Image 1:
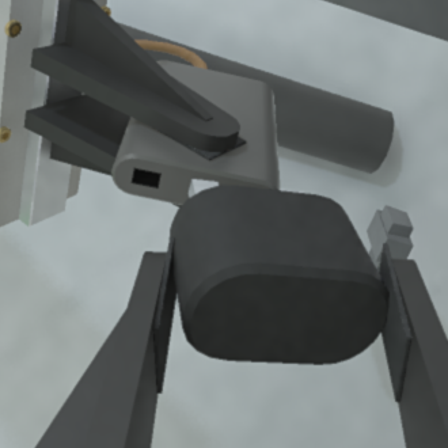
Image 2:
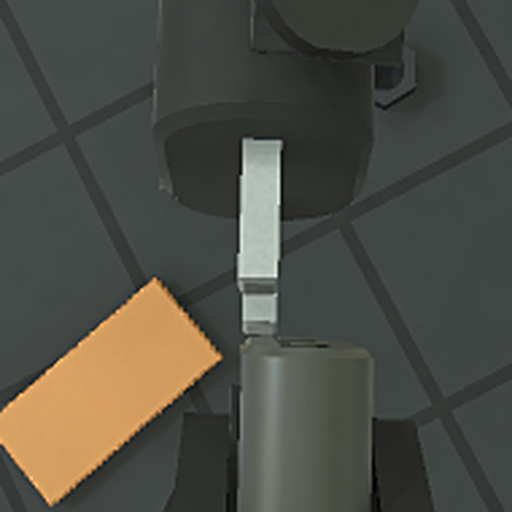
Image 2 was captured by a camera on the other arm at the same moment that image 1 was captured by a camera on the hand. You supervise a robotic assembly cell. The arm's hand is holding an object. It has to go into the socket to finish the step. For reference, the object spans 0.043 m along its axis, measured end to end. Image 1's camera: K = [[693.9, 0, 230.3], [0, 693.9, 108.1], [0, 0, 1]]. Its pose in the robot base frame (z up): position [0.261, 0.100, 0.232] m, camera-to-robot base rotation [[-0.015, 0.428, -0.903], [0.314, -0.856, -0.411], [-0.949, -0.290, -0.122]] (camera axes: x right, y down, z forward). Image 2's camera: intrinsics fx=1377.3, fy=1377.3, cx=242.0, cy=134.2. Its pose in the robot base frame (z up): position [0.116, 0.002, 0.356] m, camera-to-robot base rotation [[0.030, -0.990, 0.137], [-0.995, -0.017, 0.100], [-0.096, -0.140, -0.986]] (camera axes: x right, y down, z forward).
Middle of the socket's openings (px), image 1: (189, 187)
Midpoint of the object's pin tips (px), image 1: (246, 191)
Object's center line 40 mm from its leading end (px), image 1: (286, 309)
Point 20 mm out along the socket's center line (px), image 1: (182, 235)
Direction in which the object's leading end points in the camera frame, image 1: [-0.17, -0.46, 0.87]
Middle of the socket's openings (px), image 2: (299, 342)
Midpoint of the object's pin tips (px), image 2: (258, 311)
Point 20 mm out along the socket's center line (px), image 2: (304, 146)
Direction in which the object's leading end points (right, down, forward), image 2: [-0.03, 0.94, -0.33]
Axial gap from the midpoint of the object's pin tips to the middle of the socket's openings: 3.0 mm
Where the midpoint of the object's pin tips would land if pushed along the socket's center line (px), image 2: (257, 338)
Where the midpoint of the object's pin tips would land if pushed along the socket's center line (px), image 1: (246, 184)
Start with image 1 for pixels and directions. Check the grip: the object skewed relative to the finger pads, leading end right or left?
Left
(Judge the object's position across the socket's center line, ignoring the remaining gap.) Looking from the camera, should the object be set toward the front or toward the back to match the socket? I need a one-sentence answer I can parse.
It should be set toward the back.
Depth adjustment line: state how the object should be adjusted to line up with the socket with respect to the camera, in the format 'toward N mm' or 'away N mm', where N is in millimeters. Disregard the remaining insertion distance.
away 2.1 mm
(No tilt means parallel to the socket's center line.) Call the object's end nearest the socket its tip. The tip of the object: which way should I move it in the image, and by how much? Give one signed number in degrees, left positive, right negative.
-12°
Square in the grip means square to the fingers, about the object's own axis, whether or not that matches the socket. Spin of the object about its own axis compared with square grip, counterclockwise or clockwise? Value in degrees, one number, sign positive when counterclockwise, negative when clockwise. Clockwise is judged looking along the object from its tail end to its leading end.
-14
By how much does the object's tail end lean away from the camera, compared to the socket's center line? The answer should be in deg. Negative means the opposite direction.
2
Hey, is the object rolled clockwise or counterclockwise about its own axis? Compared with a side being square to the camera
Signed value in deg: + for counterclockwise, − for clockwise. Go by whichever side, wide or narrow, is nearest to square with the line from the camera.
-30
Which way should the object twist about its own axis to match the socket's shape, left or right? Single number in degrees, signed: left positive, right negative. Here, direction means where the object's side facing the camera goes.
1
